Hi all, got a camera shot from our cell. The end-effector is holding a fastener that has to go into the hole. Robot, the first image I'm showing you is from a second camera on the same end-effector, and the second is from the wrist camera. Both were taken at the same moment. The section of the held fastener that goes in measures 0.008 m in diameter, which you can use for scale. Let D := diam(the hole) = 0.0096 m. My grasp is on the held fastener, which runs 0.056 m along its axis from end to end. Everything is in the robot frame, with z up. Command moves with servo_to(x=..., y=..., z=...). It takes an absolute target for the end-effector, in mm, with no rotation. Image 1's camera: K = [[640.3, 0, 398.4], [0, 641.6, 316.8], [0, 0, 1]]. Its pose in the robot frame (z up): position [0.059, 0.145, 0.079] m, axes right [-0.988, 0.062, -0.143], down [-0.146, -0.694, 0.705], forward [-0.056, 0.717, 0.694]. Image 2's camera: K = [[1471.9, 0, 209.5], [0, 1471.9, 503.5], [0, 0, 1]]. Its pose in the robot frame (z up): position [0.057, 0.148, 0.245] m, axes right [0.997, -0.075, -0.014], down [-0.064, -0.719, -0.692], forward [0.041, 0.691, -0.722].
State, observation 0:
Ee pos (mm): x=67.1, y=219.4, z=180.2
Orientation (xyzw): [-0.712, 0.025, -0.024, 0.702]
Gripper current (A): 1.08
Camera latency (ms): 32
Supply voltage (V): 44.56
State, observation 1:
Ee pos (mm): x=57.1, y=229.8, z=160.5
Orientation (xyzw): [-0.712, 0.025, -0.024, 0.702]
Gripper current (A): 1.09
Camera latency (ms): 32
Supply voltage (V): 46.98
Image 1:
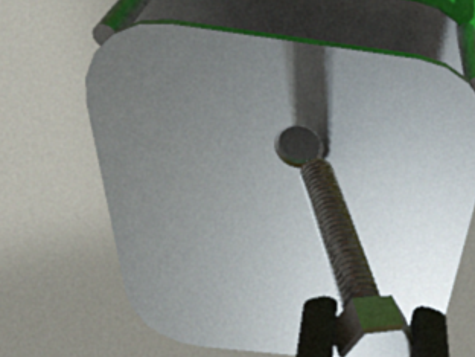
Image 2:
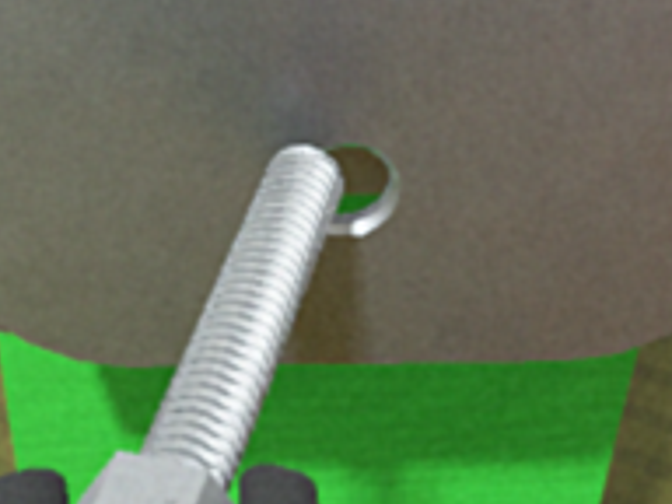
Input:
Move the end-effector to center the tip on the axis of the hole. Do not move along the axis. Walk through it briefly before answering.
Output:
Now at x=57.1, y=229.8, z=160.5
Move by x=4.5, y=-0.3, z=-3.8
x: 57.1 + 4.5 = 61.6
y: 229.8 - 0.3 = 229.5
z: 160.5 - 3.8 = 156.7
Final answer: servo_to(x=61.6, y=229.5, z=156.7)
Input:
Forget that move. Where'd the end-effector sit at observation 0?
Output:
x=67.1, y=219.4, z=180.2
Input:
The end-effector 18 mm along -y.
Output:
servo_to(x=57.1, y=211.8, z=160.5)
